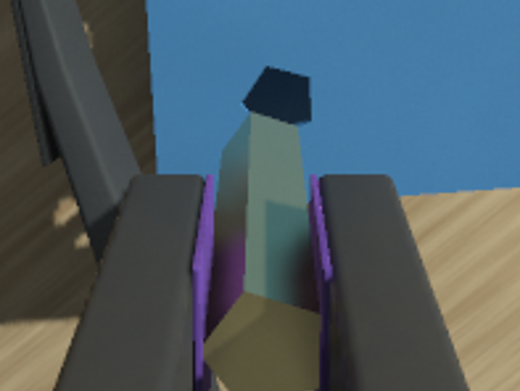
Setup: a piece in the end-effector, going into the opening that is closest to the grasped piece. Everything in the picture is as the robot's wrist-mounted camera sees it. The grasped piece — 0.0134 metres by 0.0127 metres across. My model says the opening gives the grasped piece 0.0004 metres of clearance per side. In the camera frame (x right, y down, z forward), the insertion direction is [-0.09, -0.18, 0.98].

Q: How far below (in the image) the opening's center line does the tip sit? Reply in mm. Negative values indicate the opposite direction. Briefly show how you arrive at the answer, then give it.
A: Tip at [263, 150], opening at [279, 101]
Gap along the axis ≈ 33.9 mm
Pushed straight in, it lands at [248, 105]
Its miss has a component of 3.7 px toward the bottom of the picture
Scale that way ≈ 5.0 px/mm
Offset = 3.7 / 5.0 = 0.7 mm
=> 0.7
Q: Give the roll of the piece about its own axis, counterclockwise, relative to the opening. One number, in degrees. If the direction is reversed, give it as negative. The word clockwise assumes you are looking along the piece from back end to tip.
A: -3
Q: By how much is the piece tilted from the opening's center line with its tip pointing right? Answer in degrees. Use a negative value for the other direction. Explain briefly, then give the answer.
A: Tip at [263, 150]
50 mm back along its center line: [264, 254]
If it were straight, that would be at [298, 251]
The difference has a component of 33.5 px left
At about 7.79 px/mm, that's 33.5 / 7.79 = 4.3 mm
Its back end leans asin(4.3 / 50) = 5° that way, so its tip points right
=> 5
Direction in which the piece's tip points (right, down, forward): [-0.01, -0.18, 0.98]
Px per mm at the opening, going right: 5.1
